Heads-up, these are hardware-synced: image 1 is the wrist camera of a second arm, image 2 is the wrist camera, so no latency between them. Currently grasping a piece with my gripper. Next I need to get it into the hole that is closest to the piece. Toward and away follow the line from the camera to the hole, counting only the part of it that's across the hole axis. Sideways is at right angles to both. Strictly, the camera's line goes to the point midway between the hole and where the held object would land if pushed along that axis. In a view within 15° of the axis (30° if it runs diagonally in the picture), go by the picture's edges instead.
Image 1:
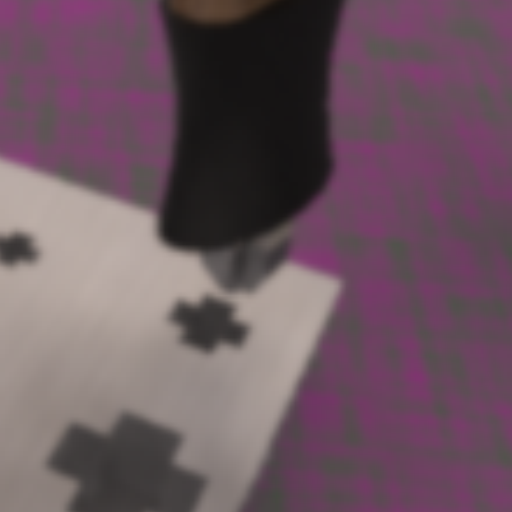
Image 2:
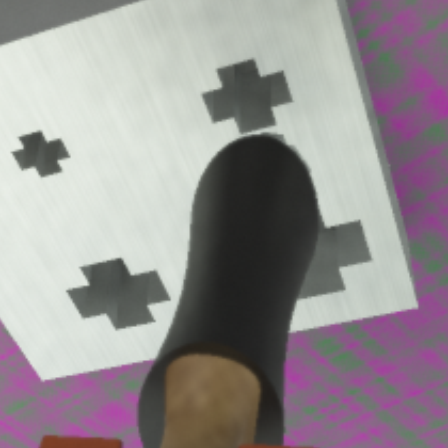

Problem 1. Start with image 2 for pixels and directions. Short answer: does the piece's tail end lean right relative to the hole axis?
No
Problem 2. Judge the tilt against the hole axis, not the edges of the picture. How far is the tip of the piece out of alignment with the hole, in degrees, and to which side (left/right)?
9 degrees, right
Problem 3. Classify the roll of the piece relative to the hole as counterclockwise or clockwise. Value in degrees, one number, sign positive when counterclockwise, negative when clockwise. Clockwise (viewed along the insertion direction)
-20
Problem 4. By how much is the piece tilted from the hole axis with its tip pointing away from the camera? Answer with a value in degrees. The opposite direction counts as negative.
-2
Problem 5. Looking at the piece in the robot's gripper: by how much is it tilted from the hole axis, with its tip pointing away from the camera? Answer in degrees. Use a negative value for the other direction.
-2
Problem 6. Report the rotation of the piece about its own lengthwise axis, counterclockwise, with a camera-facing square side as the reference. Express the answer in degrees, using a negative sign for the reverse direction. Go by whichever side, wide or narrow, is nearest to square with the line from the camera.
5
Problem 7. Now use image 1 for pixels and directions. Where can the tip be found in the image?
[239, 281]
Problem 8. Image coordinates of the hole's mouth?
[208, 323]
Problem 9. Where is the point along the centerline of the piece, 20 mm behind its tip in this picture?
[248, 173]
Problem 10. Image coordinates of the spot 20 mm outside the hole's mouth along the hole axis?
[235, 231]
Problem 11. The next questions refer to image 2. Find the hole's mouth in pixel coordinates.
[247, 97]
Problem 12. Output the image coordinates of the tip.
[270, 150]
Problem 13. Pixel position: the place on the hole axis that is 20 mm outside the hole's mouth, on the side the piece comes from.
[247, 181]
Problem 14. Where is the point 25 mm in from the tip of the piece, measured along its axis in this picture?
[243, 274]
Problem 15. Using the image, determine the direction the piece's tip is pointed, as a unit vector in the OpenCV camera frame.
[0.25, -0.77, 0.59]
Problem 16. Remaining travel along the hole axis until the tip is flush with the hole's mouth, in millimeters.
12.3 mm
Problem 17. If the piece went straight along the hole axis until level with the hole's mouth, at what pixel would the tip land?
[269, 100]
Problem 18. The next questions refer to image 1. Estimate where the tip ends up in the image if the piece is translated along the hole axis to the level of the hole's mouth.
[223, 336]
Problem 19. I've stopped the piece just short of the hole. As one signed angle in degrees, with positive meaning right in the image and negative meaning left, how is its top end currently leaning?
-10°
